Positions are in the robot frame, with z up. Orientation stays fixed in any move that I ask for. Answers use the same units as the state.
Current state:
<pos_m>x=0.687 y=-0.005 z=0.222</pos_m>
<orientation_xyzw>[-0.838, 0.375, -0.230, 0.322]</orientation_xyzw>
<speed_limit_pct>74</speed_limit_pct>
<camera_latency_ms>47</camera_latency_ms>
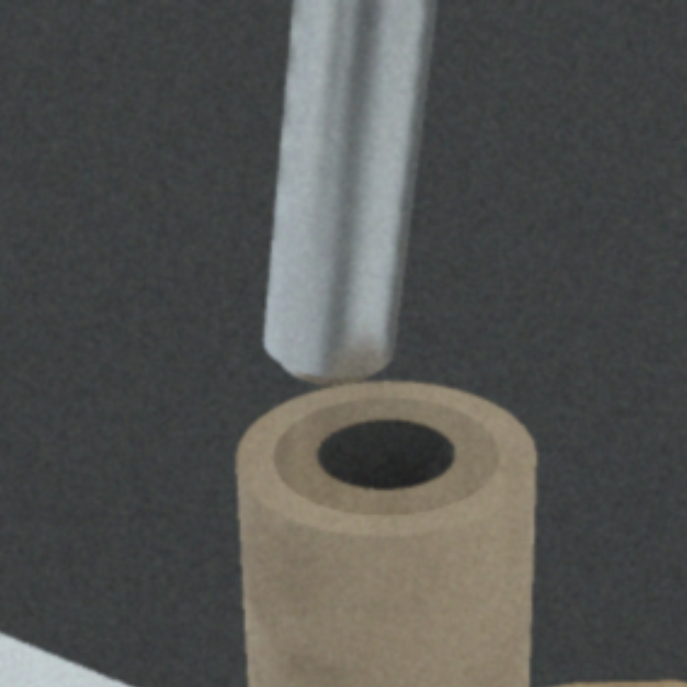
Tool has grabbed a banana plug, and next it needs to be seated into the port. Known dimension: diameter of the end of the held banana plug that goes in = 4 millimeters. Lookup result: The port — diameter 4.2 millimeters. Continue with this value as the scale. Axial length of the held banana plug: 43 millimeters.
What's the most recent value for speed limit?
74%
